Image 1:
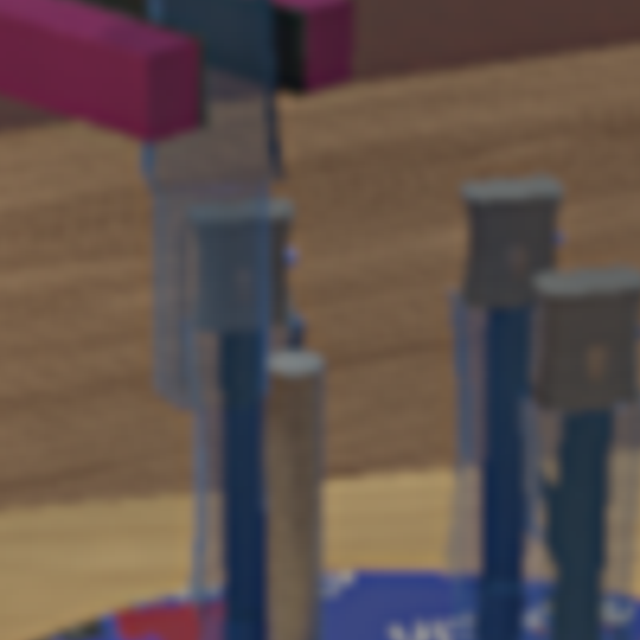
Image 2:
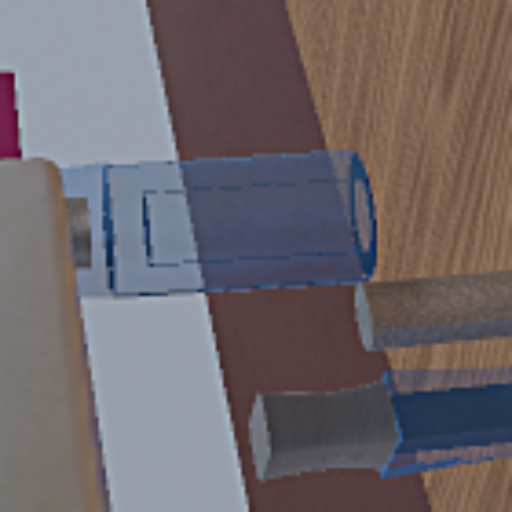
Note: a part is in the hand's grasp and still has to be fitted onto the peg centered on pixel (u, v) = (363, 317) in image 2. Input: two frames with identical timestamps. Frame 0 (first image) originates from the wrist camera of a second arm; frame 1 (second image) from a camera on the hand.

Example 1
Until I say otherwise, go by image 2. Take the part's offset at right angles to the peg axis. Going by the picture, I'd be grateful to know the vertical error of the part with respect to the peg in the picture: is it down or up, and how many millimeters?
Up, 9 mm
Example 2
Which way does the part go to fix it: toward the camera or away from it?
Away from the camera, 7 mm.
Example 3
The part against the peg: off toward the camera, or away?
toward the camera
